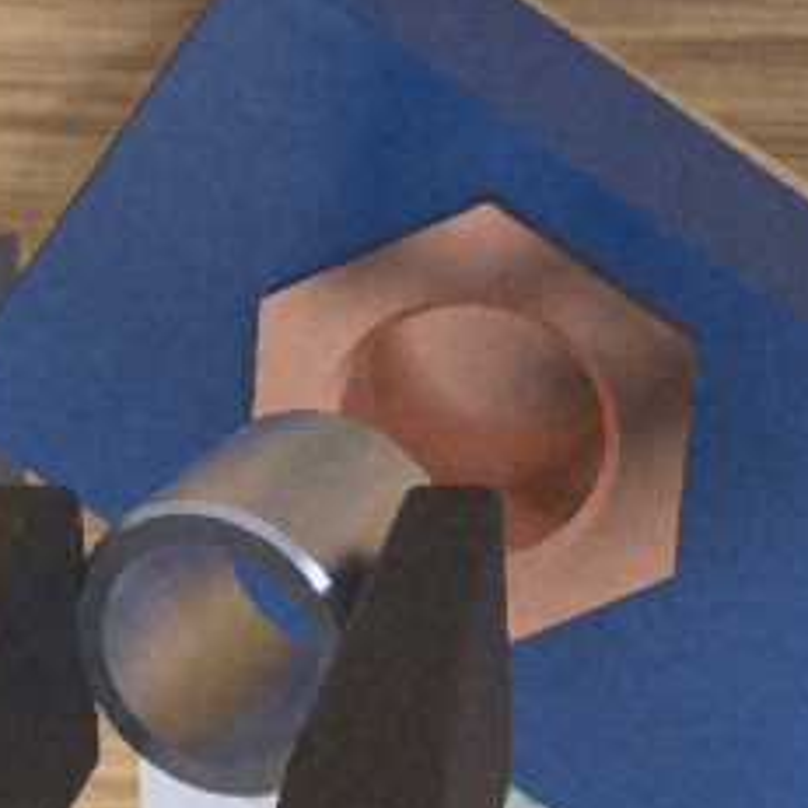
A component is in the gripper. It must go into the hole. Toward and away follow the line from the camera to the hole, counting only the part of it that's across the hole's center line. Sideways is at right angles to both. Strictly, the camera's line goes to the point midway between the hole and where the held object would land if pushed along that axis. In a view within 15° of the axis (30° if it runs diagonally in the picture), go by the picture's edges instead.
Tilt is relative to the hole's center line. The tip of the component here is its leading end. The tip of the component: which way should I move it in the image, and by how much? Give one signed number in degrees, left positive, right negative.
13°
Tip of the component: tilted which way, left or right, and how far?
13° to the right
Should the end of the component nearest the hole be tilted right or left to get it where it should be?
left
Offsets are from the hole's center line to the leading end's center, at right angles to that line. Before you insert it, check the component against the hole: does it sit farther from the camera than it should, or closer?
Closer
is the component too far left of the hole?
yes
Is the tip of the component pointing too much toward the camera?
Yes
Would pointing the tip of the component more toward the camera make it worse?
Yes
